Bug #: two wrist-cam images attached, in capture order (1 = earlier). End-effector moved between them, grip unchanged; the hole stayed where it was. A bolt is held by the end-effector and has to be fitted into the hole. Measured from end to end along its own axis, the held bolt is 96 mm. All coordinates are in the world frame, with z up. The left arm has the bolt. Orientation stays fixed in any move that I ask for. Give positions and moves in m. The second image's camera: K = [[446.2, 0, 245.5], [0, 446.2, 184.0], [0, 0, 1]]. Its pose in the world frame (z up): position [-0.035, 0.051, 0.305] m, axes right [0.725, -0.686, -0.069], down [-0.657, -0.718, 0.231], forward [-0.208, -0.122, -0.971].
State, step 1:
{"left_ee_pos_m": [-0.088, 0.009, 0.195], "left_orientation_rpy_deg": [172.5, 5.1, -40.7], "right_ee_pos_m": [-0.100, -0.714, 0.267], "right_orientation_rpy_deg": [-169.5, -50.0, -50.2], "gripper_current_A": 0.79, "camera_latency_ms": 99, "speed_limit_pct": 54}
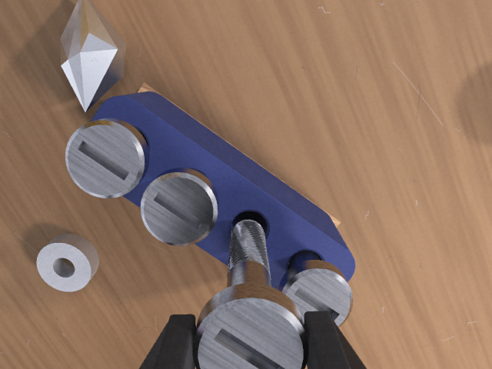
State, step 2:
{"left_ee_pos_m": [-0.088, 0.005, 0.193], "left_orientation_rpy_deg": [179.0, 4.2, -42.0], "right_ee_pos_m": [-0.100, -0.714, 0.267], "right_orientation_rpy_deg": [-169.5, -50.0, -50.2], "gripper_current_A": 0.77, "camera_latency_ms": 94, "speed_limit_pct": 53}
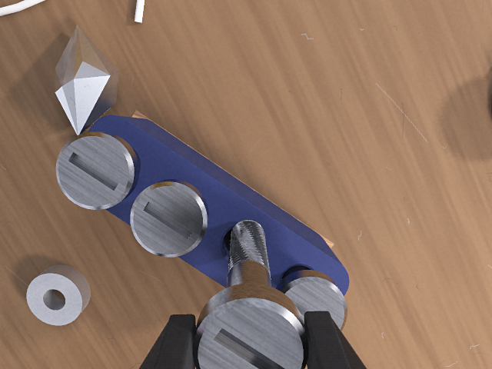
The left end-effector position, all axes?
[-0.088, 0.005, 0.193]

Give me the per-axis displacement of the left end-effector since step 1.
[0.000, -0.004, -0.002]

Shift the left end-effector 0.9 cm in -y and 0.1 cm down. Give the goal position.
[-0.088, -0.004, 0.192]

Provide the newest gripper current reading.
0.77 A
